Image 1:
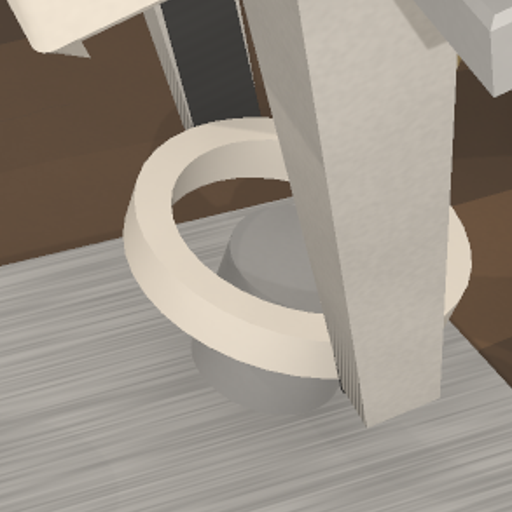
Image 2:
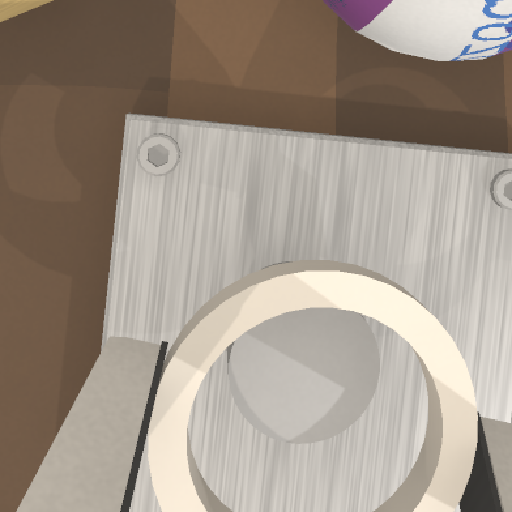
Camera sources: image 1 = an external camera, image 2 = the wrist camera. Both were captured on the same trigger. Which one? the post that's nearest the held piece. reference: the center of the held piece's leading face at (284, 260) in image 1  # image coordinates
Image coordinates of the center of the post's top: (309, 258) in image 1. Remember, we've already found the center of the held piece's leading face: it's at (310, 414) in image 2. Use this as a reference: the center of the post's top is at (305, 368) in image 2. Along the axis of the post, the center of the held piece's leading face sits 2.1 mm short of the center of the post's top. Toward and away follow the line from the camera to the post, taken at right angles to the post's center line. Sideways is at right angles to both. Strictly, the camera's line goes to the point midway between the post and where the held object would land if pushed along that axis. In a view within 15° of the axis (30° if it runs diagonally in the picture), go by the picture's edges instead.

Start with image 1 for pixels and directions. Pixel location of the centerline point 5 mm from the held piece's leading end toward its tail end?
(297, 230)
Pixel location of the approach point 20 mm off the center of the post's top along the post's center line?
(364, 133)
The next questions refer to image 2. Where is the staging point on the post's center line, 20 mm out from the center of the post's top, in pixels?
(327, 435)
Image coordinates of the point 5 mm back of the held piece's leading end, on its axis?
(316, 431)
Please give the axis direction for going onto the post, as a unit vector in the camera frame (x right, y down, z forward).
[-0.13, -0.03, 0.99]
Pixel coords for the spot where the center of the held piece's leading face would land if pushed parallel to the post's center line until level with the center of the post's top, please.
(308, 407)
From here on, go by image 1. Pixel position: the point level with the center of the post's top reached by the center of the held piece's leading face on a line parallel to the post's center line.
(279, 272)
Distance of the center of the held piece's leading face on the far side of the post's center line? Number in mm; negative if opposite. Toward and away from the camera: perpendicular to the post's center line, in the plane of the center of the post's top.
-4.5
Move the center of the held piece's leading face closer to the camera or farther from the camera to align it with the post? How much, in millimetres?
Farther, 4.5 mm
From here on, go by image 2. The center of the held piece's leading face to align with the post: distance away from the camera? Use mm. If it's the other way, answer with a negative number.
-5.1
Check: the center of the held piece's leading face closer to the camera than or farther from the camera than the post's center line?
Farther
